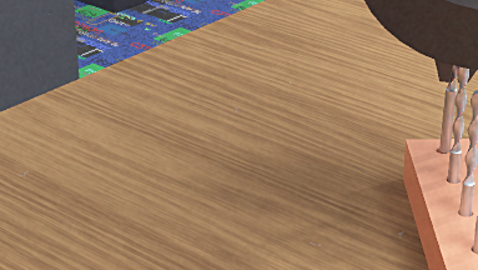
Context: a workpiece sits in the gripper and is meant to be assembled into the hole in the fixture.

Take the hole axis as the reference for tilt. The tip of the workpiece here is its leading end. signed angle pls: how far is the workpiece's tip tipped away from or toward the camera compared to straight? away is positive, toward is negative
+4°
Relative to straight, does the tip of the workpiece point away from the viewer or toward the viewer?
away
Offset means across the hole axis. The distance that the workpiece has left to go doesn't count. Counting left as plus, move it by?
1 mm
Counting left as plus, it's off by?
-1 mm
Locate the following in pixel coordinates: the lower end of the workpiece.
(444, 151)
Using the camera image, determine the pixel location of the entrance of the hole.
(442, 150)
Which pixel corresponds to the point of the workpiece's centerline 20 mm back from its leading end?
(449, 104)
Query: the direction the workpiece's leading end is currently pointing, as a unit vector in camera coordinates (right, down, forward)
[-0.05, 0.89, 0.46]
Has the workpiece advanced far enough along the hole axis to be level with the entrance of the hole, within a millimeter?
yes
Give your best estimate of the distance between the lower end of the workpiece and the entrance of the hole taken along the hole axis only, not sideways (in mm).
0
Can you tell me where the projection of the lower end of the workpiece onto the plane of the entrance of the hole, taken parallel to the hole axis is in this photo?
(444, 151)
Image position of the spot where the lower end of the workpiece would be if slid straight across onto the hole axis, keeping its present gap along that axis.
(442, 149)
